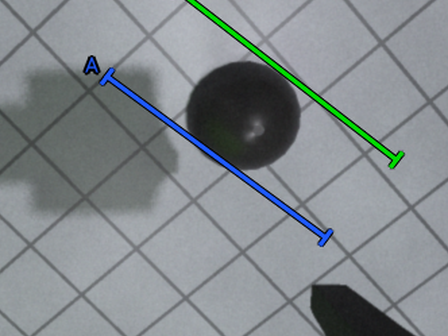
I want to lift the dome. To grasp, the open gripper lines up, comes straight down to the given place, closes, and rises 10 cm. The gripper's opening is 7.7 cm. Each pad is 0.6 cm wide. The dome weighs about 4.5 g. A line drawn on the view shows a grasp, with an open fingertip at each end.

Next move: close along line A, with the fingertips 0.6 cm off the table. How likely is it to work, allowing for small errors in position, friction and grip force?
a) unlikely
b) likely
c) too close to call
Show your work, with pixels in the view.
Open fingertips: [107, 76] and [325, 237]
Way in: clear.
The fingers overlap it by 0.5 cm from their tips.
They only catch its edge, so the first finger pushes it aside.
Answer: a
